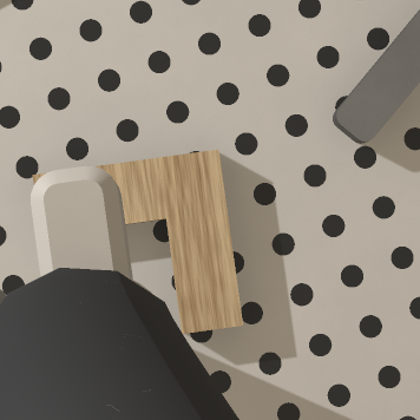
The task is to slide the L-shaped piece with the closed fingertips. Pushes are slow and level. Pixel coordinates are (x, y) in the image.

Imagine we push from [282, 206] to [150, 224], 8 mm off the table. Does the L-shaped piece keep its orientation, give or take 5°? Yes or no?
Yes
